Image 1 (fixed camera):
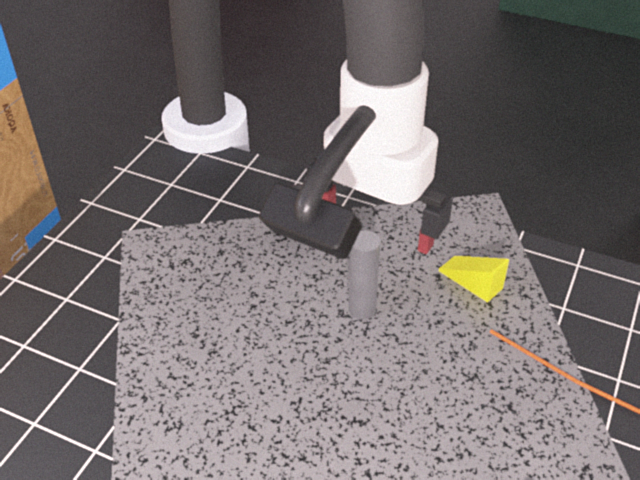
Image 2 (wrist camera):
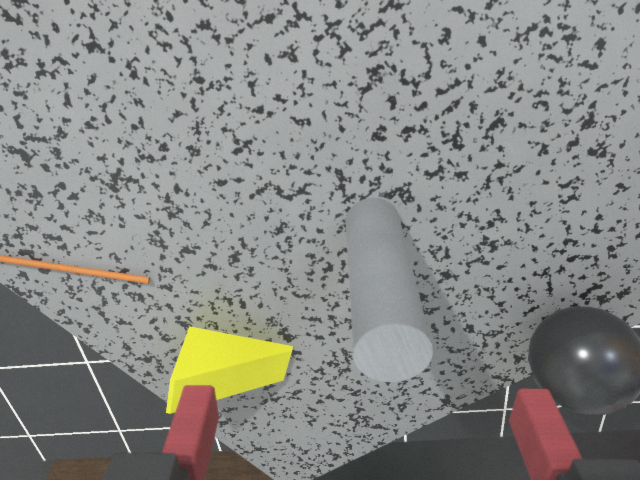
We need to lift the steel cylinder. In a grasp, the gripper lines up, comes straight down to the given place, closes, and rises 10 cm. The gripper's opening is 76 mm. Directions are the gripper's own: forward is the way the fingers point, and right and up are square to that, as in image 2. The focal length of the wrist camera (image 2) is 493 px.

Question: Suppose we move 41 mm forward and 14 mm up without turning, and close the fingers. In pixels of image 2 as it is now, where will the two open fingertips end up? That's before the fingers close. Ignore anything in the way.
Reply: (236, 268) and (478, 270)

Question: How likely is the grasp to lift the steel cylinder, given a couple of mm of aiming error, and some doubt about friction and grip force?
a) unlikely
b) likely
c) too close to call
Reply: a

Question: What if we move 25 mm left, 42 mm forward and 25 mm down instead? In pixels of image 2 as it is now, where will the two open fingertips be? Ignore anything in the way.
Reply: (177, 354) and (389, 357)

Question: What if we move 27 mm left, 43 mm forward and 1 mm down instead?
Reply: (161, 302) and (389, 304)
